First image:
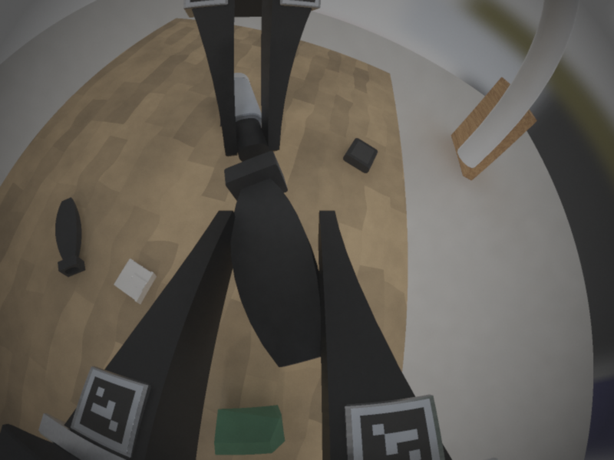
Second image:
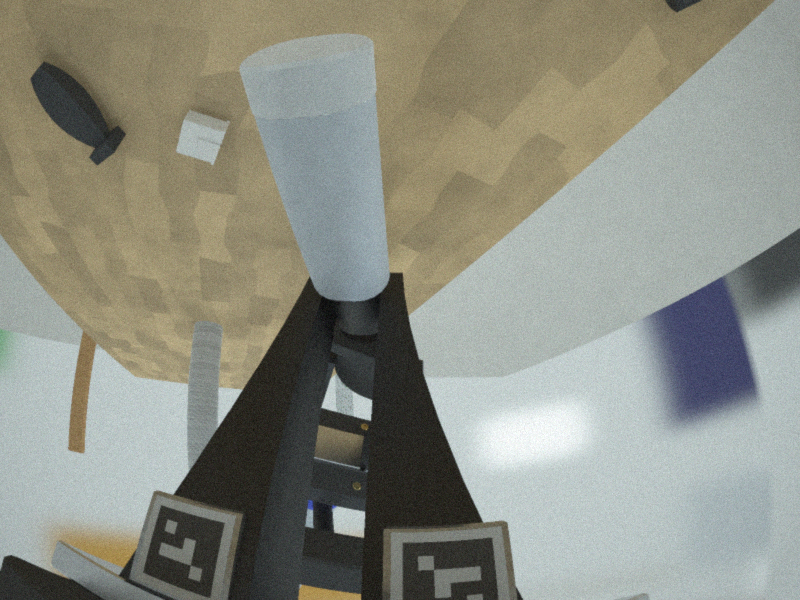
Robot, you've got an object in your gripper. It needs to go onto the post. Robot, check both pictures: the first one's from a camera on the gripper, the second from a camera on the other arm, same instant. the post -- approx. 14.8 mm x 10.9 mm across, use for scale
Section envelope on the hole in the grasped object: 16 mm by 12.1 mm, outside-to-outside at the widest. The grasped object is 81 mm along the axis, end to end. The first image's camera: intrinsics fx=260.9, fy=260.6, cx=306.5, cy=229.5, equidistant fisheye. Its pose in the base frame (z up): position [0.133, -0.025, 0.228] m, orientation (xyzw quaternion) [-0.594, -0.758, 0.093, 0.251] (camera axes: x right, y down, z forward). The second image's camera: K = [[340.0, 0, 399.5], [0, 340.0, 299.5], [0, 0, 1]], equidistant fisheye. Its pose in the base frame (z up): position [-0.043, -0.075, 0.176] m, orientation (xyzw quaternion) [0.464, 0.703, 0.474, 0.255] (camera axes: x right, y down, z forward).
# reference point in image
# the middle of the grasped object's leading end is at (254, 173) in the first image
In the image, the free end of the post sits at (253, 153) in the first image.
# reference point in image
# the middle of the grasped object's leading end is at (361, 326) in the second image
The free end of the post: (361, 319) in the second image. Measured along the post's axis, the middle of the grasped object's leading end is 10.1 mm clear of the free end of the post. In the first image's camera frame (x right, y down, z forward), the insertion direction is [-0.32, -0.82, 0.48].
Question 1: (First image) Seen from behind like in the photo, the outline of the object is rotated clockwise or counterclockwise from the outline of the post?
counterclockwise
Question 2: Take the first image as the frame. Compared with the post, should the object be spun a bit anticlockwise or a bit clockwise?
clockwise
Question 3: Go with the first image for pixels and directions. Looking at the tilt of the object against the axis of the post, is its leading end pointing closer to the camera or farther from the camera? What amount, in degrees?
1° farther
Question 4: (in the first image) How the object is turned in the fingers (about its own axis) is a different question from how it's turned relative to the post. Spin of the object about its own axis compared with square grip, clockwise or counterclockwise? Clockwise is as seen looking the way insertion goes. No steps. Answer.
Counterclockwise
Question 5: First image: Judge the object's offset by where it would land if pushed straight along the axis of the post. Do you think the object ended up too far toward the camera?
No
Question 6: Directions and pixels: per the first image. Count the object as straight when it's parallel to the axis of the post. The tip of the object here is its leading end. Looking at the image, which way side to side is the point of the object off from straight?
Right
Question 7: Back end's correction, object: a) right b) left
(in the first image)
a
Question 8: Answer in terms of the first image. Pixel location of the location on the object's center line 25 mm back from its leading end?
(264, 217)
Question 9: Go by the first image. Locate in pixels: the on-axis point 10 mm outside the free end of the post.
(258, 167)
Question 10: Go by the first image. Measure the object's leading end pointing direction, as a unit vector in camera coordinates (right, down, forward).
[-0.27, -0.82, 0.50]
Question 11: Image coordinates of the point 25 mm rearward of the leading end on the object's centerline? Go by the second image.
(365, 355)
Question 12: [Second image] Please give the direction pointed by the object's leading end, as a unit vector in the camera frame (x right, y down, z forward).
[0.03, -0.54, -0.84]
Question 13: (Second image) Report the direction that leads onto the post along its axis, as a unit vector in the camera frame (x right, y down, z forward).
[-0.03, -0.54, -0.84]
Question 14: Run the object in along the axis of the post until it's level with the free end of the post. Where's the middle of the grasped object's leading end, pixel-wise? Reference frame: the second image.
(357, 310)
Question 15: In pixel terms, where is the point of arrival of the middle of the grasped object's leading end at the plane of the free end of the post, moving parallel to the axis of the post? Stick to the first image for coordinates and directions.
(250, 158)
